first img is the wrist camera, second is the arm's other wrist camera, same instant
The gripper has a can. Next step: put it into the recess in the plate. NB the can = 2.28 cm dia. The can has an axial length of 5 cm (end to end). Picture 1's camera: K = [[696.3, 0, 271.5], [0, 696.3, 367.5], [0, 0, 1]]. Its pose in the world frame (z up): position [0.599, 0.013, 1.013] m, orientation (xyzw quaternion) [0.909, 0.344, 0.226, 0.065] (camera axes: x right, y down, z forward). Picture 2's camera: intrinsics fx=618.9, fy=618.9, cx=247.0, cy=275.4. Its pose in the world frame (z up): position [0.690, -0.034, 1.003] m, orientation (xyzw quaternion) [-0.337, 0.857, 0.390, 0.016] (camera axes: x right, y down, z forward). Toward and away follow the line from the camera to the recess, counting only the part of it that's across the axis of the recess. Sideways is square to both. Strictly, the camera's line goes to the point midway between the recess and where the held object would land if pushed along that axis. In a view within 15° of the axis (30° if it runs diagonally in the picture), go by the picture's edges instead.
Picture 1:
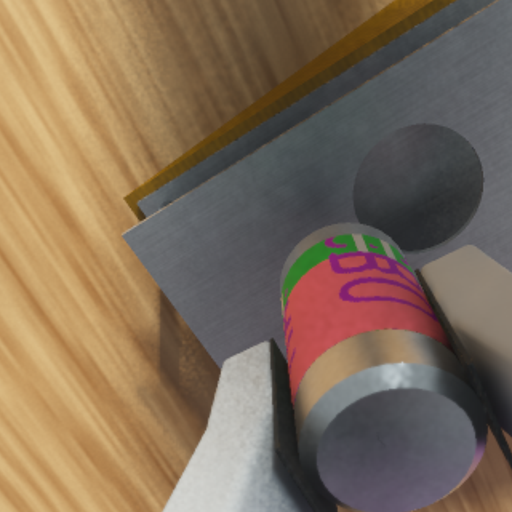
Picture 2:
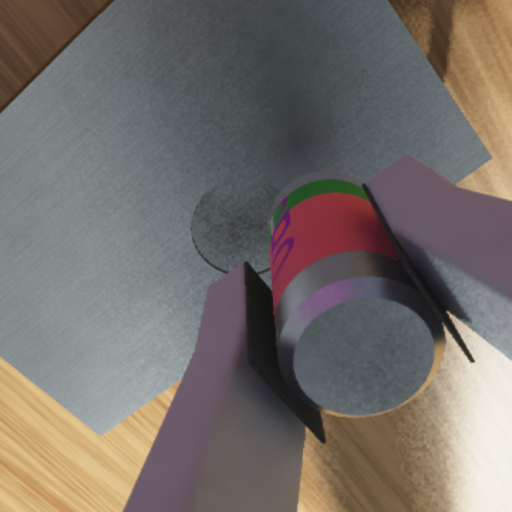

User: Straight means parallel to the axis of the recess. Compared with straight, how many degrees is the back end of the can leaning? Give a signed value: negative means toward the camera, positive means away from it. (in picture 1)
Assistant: +2°
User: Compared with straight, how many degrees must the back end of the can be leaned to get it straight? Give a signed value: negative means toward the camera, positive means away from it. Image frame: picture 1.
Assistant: -2°
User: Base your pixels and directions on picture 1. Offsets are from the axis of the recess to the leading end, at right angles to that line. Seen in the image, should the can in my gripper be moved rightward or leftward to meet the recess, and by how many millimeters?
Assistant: Rightward, 19.8 mm
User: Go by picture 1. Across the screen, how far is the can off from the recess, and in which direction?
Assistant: 19.8 mm to the left
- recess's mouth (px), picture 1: (418, 191)
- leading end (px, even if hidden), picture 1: (342, 280)
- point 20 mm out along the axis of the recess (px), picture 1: (442, 223)
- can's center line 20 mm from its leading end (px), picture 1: (359, 333)
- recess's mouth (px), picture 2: (244, 229)
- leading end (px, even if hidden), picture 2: (322, 221)
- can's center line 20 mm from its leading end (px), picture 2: (335, 263)
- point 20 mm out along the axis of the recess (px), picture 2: (245, 266)
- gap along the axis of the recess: 23.3 mm
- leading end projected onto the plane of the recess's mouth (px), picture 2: (310, 183)
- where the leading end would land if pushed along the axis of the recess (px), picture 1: (329, 236)
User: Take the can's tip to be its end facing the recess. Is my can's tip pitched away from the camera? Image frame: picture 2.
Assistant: Yes.
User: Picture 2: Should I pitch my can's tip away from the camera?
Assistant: No.
